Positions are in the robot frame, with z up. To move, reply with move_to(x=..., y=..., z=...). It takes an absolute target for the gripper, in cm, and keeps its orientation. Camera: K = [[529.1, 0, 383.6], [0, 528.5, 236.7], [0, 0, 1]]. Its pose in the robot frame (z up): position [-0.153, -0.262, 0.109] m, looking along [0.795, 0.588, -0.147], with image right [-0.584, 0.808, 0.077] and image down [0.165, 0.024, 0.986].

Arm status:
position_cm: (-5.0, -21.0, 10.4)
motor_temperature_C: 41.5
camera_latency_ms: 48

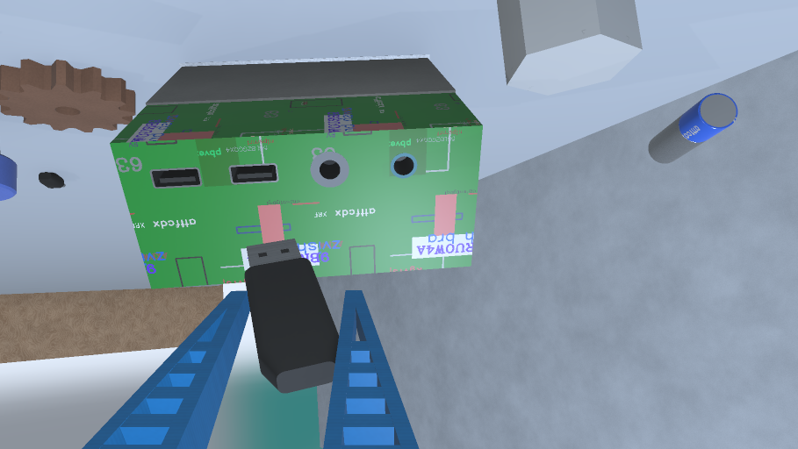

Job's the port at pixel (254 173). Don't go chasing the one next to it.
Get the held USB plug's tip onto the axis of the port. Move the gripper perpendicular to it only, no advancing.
move_to(x=-5.2, y=-21.8, z=9.6)
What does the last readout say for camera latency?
48 ms
